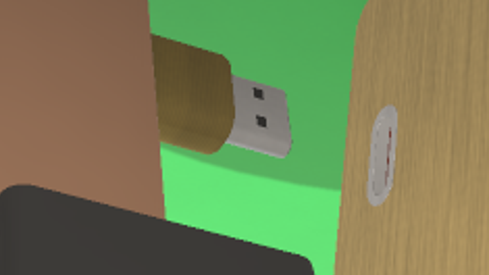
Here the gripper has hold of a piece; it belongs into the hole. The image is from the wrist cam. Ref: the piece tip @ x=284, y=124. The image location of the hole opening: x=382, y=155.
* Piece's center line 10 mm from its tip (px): x=192, y=97
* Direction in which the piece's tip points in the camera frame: [0.92, 0.26, 0.28]
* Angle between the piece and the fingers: 90°
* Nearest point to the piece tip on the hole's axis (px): x=281, y=125
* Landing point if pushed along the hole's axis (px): x=385, y=153
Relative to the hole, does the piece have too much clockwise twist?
No.
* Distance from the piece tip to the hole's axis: 1 mm
